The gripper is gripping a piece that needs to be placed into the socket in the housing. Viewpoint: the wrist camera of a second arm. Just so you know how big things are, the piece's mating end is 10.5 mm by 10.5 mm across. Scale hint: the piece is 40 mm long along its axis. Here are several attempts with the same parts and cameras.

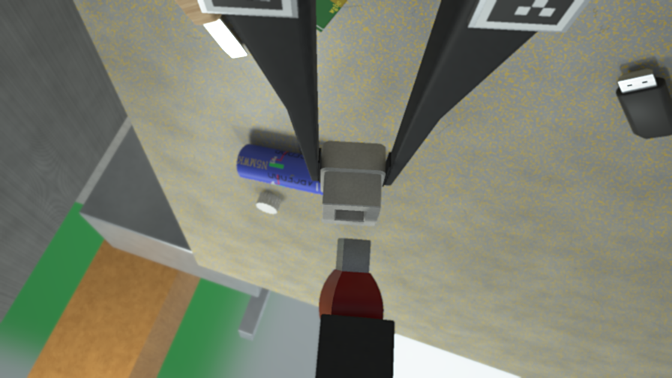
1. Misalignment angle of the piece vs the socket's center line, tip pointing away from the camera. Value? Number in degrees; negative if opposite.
-16
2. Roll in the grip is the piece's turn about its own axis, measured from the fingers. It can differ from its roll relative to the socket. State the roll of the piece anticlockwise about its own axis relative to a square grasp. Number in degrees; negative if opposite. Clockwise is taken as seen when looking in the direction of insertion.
-12
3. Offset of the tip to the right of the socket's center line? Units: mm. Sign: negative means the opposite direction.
1.9
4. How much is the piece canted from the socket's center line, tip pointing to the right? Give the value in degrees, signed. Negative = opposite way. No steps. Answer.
1
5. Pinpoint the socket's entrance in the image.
[350, 215]
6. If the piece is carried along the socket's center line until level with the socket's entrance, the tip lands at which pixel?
[354, 221]
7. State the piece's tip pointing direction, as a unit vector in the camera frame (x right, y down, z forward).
[0.07, -0.99, 0.14]

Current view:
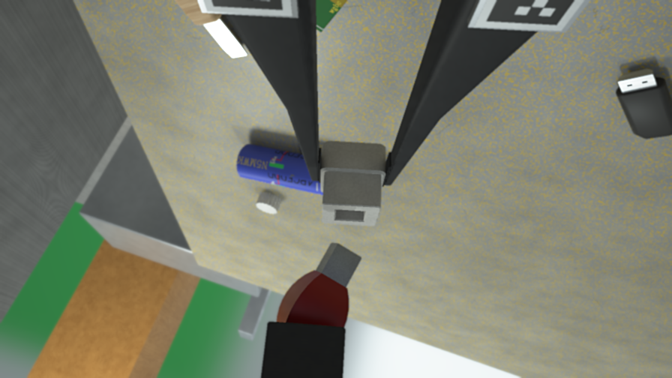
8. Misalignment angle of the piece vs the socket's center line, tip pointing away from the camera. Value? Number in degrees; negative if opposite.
-10
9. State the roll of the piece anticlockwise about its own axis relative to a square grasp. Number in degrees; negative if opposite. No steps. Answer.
-19
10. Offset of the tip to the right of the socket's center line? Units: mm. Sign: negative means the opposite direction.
-0.8
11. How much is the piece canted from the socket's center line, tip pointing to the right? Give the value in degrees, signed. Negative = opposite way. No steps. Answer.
26
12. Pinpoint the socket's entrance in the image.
[350, 215]
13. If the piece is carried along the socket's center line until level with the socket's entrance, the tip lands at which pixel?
[347, 216]
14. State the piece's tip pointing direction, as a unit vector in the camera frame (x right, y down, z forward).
[0.49, -0.85, 0.20]

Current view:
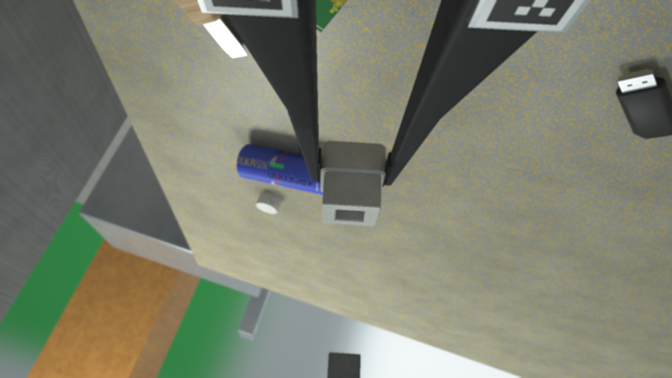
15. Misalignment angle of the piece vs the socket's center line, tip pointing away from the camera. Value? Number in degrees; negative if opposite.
0
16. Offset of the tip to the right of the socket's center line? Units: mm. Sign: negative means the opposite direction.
0.0
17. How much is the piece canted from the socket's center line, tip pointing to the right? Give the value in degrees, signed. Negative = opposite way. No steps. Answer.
0
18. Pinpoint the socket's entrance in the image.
[350, 215]
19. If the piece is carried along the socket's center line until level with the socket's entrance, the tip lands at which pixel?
[350, 215]
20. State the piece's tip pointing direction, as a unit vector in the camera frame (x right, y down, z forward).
[0.06, -0.91, 0.41]

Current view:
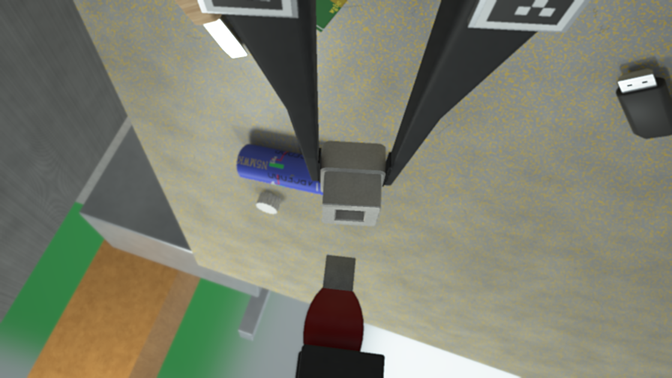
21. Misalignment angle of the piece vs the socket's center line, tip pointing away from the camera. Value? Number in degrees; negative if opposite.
0
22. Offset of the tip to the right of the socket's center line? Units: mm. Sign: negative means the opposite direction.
-2.8
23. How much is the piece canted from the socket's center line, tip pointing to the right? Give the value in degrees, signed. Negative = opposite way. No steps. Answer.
3
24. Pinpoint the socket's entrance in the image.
[350, 215]
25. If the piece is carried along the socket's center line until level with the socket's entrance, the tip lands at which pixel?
[342, 215]
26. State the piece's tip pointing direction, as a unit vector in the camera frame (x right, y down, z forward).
[0.11, -0.91, 0.41]

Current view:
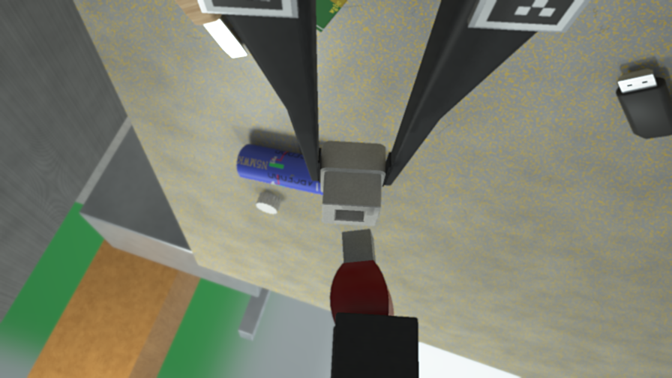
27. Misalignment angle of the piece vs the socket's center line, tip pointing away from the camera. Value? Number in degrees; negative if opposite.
2
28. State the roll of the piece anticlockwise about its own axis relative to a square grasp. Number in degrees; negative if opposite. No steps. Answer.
12
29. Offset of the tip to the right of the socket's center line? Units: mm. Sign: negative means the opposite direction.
3.2
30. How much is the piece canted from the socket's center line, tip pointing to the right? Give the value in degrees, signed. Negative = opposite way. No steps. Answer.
-6
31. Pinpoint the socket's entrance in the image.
[350, 215]
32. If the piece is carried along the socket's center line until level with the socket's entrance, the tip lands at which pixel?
[358, 215]
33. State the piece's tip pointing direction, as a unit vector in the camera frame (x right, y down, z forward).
[-0.05, -0.90, 0.44]

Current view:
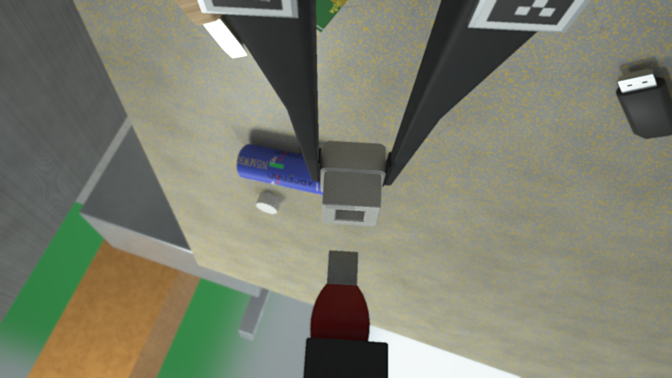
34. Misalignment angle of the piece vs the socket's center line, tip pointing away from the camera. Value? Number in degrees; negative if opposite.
-2
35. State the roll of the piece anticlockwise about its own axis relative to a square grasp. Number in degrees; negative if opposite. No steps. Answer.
1
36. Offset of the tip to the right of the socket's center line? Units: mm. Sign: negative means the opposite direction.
-1.9
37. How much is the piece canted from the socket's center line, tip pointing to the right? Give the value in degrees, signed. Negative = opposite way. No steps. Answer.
0
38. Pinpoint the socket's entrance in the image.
[350, 215]
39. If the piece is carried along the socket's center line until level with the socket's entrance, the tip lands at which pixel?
[345, 215]
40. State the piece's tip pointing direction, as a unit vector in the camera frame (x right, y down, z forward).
[0.06, -0.93, 0.37]

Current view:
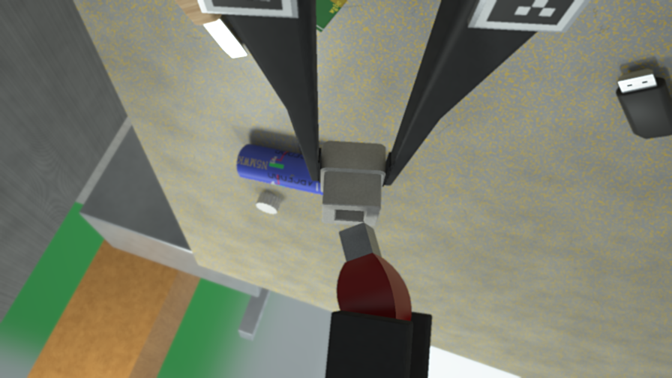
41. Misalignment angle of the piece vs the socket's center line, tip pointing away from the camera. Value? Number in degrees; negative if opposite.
0
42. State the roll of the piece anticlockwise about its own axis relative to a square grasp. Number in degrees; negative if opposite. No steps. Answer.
-1
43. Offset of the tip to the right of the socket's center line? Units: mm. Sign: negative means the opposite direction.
2.5
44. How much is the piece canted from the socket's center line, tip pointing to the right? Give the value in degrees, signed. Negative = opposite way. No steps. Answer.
-17
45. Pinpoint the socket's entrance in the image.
[350, 215]
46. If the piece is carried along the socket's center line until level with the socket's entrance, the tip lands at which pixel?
[356, 216]
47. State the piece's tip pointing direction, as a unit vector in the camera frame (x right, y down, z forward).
[-0.23, -0.88, 0.41]

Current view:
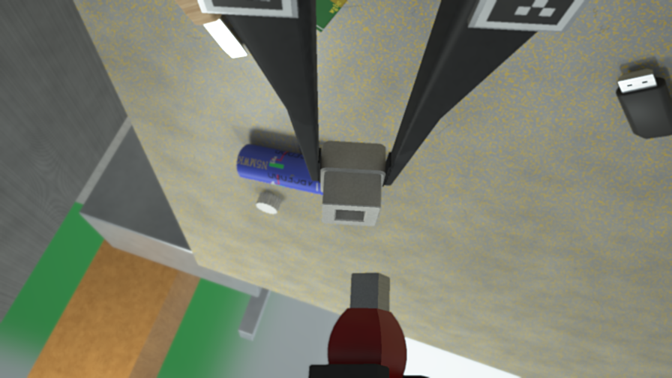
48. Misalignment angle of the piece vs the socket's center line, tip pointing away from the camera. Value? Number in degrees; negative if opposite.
-4
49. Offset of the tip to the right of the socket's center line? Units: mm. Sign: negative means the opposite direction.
8.4
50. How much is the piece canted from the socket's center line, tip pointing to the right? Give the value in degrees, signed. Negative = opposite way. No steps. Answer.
0
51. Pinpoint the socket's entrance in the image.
[350, 215]
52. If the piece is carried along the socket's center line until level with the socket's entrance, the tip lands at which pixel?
[372, 217]
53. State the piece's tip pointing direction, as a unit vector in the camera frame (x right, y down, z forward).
[0.06, -0.94, 0.34]
